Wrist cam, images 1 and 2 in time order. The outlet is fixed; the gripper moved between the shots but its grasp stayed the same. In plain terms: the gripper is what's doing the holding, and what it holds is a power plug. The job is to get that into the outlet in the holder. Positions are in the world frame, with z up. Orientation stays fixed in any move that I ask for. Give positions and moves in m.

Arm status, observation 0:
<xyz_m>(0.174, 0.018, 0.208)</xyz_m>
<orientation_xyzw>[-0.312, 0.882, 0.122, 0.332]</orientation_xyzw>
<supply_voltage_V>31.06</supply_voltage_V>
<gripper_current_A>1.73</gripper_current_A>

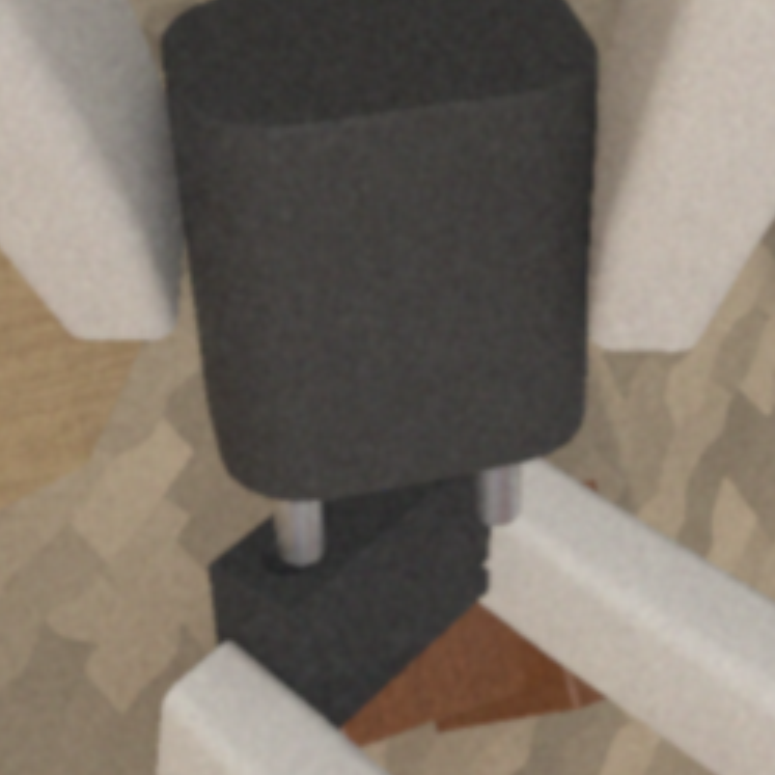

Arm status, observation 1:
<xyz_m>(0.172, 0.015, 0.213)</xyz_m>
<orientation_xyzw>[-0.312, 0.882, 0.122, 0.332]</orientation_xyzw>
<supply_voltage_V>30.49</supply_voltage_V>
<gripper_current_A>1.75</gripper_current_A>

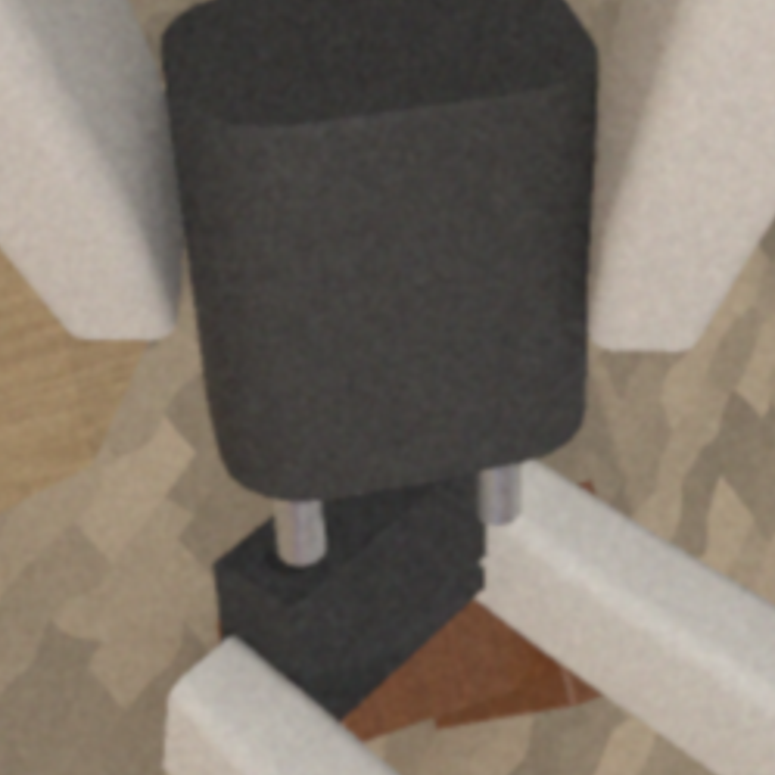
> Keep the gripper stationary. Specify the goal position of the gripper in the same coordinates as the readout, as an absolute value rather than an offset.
(0.172, 0.015, 0.213)
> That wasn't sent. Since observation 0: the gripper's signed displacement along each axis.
(-0.002, -0.003, 0.005)
